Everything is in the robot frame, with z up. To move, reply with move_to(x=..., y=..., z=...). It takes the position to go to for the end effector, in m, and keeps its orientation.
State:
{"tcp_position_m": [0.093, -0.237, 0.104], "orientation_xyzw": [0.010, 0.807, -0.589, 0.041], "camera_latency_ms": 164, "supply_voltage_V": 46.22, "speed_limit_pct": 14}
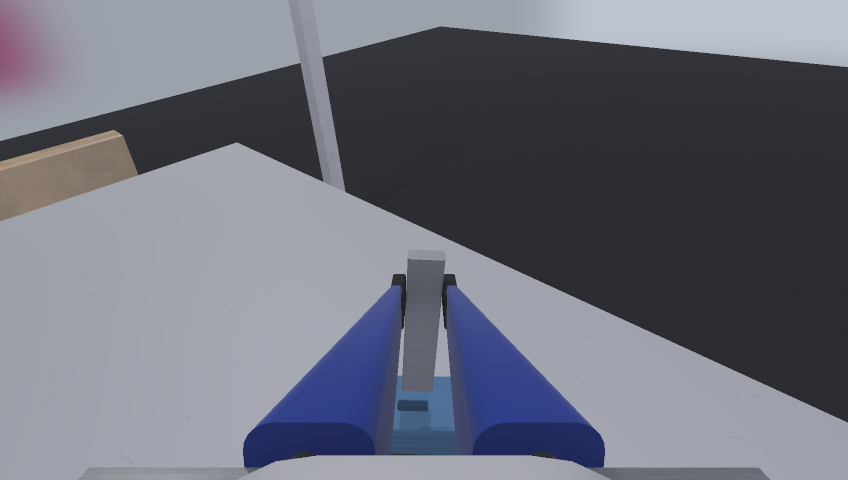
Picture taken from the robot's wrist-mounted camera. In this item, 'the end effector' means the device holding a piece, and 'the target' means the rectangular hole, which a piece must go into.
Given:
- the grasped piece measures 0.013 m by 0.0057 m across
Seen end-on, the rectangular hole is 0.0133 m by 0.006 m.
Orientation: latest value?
[0.010, 0.807, -0.589, 0.041]
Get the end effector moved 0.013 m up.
move_to(x=0.093, y=-0.237, z=0.117)
